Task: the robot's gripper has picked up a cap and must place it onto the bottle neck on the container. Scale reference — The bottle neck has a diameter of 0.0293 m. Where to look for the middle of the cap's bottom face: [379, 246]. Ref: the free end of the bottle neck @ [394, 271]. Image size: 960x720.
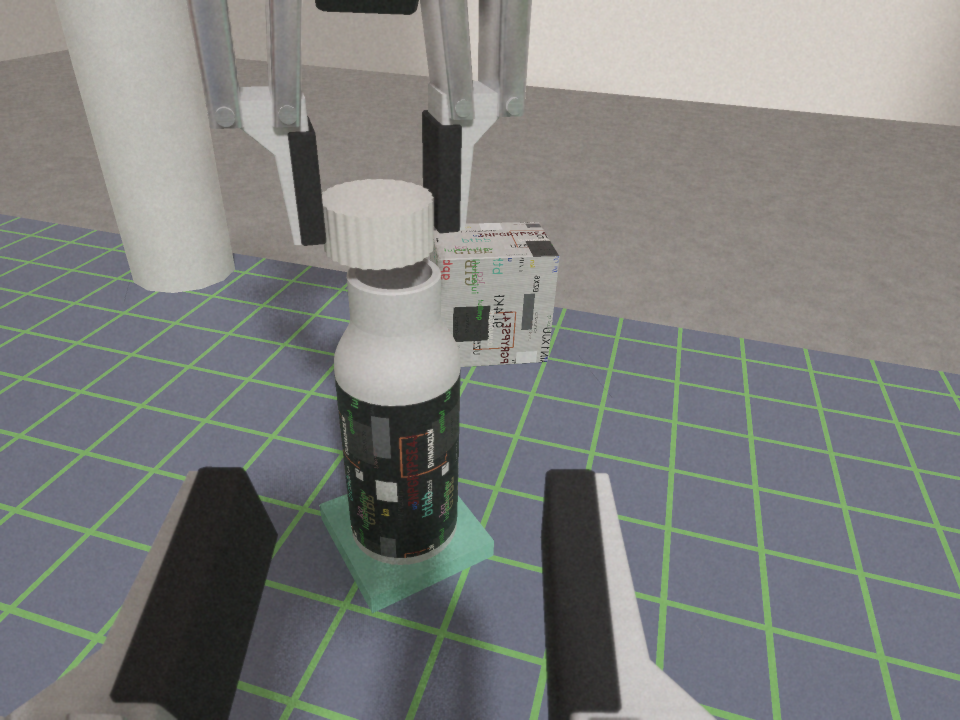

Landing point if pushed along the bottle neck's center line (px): [380, 266]
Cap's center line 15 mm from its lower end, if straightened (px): [376, 199]
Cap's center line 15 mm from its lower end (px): [376, 199]
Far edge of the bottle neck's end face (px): [392, 253]
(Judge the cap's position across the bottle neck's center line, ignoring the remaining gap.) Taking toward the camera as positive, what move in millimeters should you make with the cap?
4 mm
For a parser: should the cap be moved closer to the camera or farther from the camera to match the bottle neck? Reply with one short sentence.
It should be moved closer to the camera.
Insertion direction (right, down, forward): [-0.03, 0.83, 0.55]
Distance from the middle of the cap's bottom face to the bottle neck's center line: 6 mm
